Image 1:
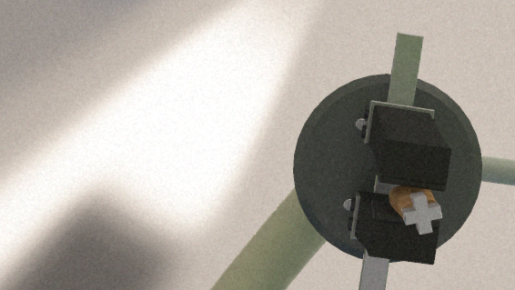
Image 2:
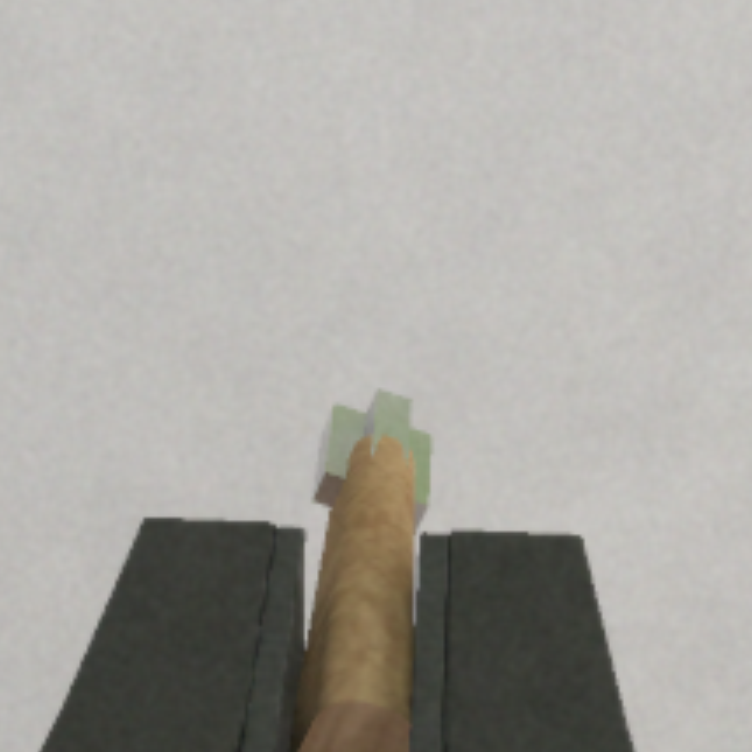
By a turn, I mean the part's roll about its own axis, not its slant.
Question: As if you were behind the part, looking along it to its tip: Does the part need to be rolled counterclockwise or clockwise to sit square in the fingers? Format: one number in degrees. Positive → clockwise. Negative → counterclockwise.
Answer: -19
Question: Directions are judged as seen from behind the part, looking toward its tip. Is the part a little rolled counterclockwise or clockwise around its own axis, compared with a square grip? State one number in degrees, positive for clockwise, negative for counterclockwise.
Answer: +19
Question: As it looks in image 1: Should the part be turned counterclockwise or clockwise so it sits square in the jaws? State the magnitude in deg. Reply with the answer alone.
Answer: Clockwise, 19 degrees
